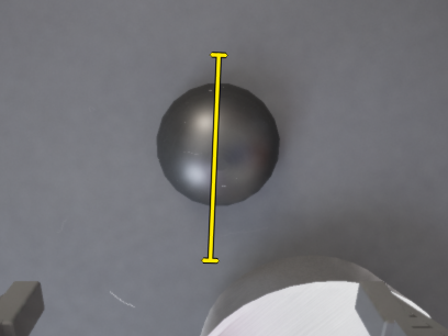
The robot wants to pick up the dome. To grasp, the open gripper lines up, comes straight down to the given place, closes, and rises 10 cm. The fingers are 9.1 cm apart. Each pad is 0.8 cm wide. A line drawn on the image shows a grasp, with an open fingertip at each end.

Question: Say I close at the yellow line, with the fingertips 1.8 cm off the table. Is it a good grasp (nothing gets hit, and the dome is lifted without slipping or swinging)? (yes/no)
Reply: no
